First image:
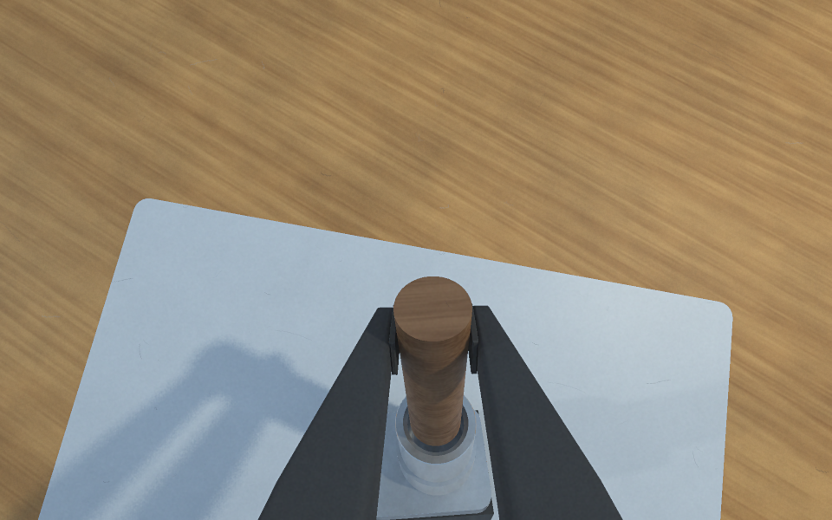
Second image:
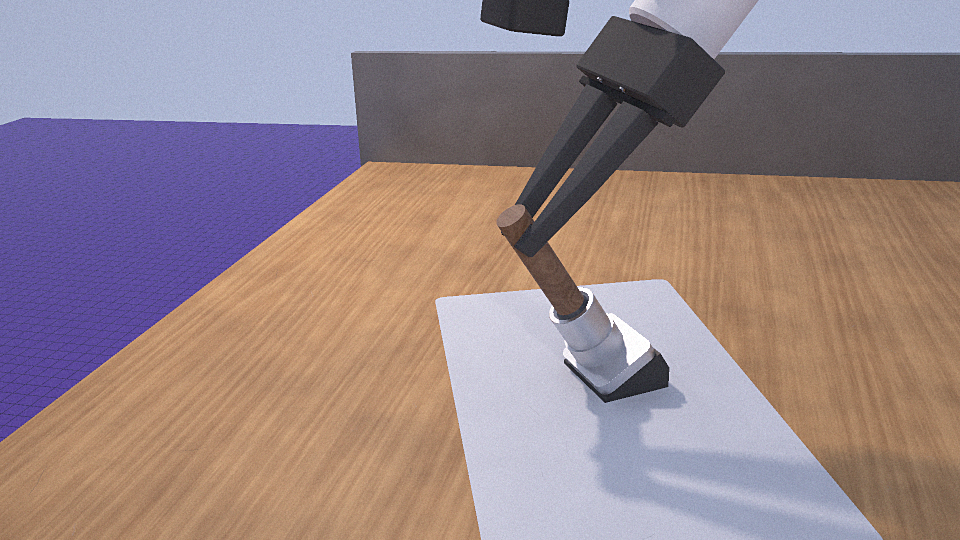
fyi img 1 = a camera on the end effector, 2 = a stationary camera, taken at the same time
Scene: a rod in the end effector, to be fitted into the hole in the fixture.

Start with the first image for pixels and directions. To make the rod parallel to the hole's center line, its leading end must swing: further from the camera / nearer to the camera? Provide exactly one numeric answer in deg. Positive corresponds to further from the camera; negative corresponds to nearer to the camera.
0

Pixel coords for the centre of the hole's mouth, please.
(435, 421)

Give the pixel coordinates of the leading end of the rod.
(435, 419)

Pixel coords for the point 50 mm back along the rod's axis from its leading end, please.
(434, 370)

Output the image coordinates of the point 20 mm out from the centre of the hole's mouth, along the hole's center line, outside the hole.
(435, 404)

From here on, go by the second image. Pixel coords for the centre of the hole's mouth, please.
(570, 305)

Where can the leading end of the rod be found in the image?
(569, 303)

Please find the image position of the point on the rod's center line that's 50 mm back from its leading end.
(538, 256)

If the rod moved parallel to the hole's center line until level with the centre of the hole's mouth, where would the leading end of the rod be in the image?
(570, 305)

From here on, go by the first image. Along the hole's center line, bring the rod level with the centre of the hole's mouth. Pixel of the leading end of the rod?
(435, 421)
